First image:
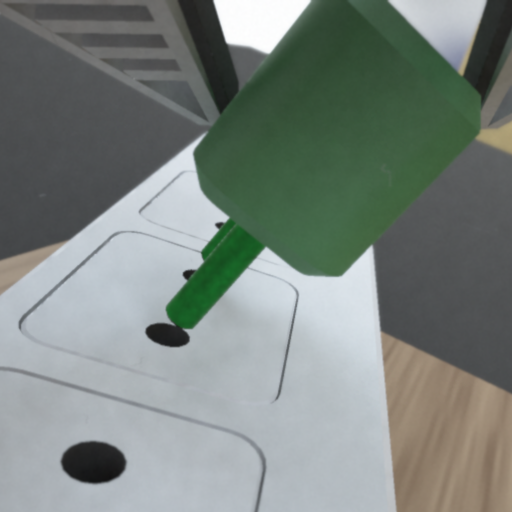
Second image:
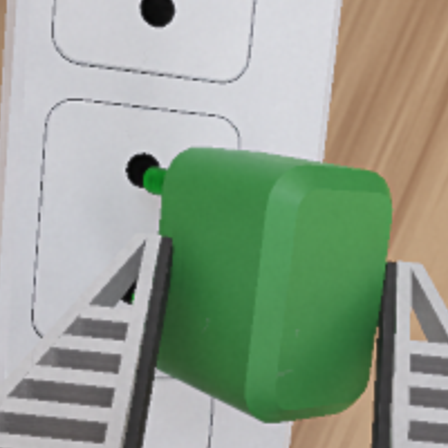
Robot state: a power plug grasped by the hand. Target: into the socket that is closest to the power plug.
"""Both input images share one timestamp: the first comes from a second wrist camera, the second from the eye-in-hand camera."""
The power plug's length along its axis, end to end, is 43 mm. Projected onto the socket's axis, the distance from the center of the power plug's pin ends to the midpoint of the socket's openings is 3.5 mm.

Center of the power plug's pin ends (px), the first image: (196, 287)
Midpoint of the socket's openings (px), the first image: (185, 303)
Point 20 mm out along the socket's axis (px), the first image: (222, 171)
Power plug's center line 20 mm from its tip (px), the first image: (288, 181)
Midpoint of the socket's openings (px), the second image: (138, 229)
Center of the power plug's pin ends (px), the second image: (147, 240)
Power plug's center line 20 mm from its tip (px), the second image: (223, 264)
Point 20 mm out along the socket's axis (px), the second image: (163, 248)
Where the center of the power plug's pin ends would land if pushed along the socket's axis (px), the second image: (143, 237)
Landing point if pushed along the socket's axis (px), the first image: (190, 309)
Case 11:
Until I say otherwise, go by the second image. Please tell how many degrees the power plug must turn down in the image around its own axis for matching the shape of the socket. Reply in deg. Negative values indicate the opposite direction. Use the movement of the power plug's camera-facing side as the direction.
0
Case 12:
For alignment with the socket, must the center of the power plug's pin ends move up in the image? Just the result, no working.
Yes
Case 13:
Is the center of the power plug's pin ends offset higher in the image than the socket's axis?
No
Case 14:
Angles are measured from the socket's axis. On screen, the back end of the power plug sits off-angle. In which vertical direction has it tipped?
Down
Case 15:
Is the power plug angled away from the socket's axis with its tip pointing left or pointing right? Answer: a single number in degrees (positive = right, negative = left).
-21
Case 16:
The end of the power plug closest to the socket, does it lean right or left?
It leans left.
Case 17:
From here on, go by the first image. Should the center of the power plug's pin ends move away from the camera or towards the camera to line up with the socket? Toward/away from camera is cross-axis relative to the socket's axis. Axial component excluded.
Away
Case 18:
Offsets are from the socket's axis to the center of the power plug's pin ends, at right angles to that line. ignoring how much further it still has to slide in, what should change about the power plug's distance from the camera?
make it farther
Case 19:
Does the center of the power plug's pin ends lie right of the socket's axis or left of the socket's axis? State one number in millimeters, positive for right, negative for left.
0.8
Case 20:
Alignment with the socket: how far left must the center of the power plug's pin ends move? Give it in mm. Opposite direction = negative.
0.8
